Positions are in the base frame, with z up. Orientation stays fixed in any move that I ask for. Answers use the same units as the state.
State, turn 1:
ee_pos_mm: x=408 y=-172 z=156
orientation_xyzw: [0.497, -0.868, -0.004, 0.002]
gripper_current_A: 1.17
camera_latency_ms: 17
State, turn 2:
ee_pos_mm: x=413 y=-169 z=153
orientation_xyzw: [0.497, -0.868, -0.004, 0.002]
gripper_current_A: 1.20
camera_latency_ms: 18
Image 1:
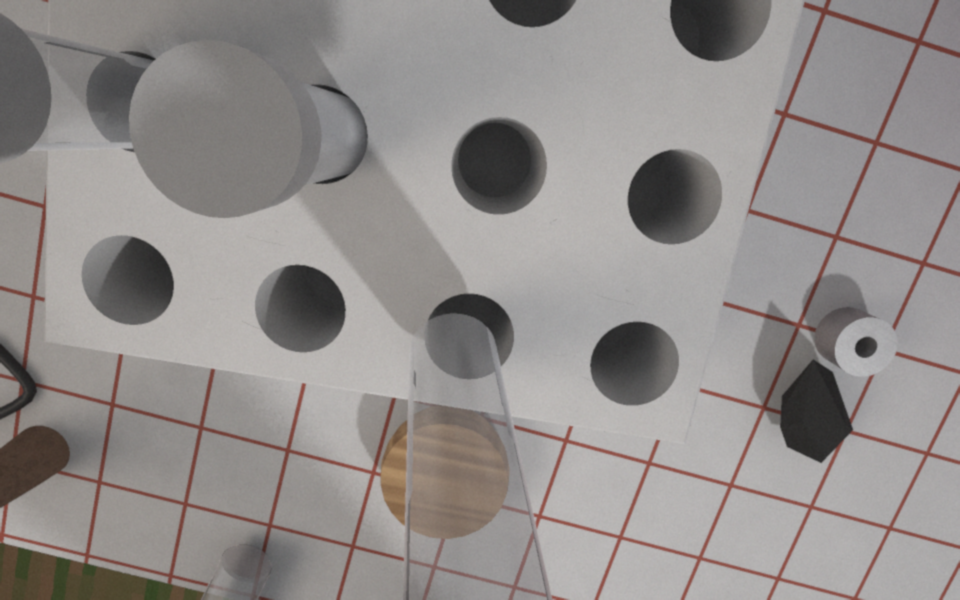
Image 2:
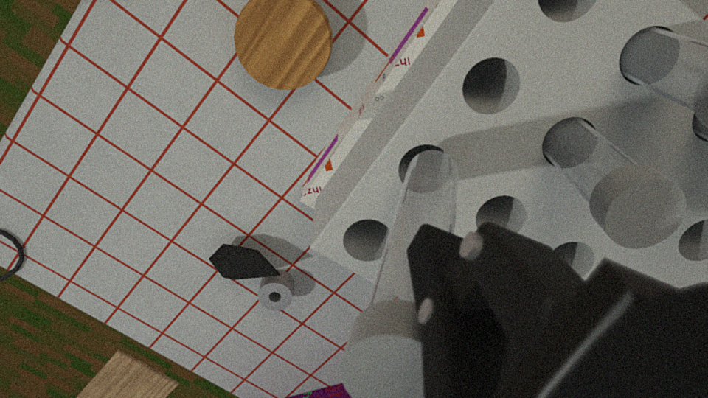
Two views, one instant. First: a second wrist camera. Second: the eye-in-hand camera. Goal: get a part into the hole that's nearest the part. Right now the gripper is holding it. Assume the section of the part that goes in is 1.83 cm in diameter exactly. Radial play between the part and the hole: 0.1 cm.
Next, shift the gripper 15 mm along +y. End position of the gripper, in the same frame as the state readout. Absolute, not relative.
x=413 y=-154 z=153
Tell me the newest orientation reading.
[0.497, -0.868, -0.004, 0.002]
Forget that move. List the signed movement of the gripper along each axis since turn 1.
x=5 y=3 z=-3
